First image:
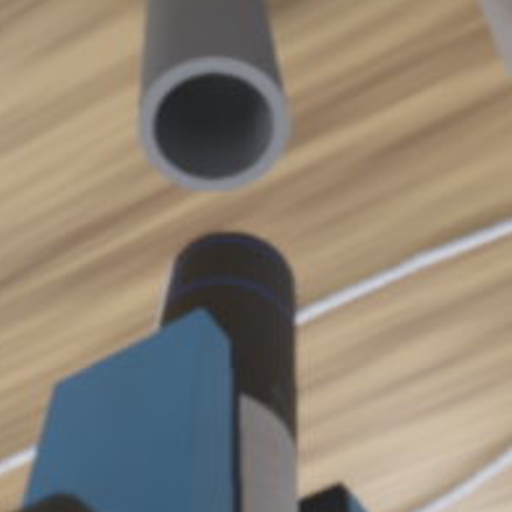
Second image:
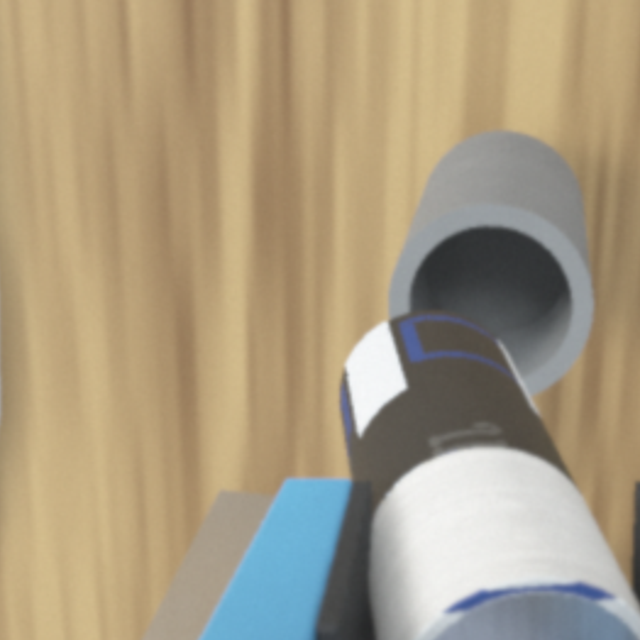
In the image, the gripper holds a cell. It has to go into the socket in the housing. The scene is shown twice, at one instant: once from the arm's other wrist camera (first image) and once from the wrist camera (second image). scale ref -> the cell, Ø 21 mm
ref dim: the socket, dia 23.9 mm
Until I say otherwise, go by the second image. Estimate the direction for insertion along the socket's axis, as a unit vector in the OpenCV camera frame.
[0.03, -0.41, 0.91]
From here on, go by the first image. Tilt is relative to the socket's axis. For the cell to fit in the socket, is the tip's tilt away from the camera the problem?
Yes
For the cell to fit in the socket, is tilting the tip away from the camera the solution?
No
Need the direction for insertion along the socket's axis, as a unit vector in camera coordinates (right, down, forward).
[-0.01, -0.51, 0.86]
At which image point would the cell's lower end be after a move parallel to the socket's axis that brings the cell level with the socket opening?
x=220, y=153
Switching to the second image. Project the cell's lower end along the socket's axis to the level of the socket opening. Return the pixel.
x=451, y=293
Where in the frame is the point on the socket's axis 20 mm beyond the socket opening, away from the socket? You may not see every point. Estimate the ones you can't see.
x=485, y=349
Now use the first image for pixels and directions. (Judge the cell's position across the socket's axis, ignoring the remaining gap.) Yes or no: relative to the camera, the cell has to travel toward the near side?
Yes
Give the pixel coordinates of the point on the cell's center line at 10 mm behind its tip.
x=227, y=319
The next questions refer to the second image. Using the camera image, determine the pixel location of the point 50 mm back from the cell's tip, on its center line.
x=491, y=586
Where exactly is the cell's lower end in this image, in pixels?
x=428, y=396
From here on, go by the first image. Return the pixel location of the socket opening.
x=213, y=127
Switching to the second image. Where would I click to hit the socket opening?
x=490, y=306
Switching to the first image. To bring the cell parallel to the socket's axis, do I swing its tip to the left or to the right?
left
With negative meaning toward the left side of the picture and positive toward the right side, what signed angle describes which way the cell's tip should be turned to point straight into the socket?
-5°
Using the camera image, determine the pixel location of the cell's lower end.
x=230, y=288
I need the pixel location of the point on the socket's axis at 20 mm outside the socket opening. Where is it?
x=217, y=180
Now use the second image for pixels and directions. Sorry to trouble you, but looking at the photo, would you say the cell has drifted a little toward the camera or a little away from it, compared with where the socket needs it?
toward
